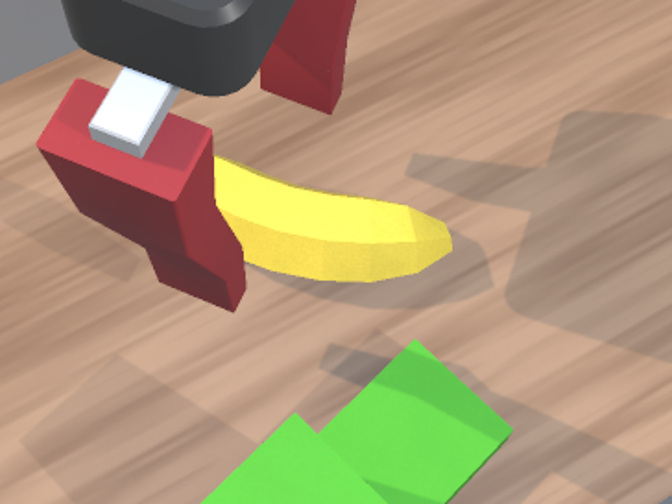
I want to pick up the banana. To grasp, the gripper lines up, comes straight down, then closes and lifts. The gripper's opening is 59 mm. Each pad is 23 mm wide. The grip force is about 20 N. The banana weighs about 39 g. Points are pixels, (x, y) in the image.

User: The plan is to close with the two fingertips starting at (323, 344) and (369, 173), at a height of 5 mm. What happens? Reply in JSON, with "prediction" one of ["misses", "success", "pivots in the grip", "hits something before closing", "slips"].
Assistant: {"prediction": "success"}
